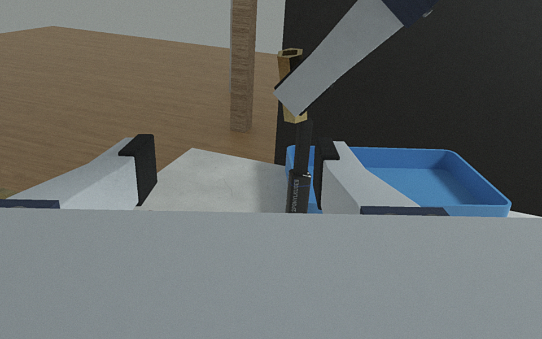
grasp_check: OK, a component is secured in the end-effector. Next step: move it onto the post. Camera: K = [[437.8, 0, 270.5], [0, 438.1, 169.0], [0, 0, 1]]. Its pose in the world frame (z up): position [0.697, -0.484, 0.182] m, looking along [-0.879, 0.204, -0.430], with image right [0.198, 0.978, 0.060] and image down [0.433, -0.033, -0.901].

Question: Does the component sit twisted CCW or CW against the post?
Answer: It sits twisted 19° CW.
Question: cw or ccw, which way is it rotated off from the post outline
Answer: cw
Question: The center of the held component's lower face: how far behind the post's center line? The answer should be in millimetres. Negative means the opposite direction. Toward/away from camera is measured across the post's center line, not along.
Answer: -4.5
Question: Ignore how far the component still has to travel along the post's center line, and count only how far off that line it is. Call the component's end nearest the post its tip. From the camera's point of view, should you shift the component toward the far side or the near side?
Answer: The far side
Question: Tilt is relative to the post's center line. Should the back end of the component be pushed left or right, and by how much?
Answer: Right, 9°
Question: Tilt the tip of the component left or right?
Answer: Left
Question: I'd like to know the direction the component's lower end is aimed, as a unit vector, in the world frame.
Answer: [-0.11, 0.20, -0.97]
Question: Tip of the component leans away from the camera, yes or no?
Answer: Yes
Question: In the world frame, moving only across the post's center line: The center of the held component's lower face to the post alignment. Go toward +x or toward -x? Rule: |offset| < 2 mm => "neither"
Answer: -x
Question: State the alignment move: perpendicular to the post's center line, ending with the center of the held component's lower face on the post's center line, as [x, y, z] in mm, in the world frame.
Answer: [-3.0, 5.8, 0.0]
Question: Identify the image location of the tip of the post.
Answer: (305, 119)
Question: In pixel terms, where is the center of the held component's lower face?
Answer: (296, 117)
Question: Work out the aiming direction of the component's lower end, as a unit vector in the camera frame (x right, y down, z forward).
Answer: [0.12, 0.82, 0.56]
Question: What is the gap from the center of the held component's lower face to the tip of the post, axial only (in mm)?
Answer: 2.0
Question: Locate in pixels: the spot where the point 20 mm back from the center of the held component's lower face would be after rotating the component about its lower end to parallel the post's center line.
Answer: (299, 77)
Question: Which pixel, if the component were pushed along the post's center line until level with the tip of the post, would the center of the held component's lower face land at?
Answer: (295, 121)
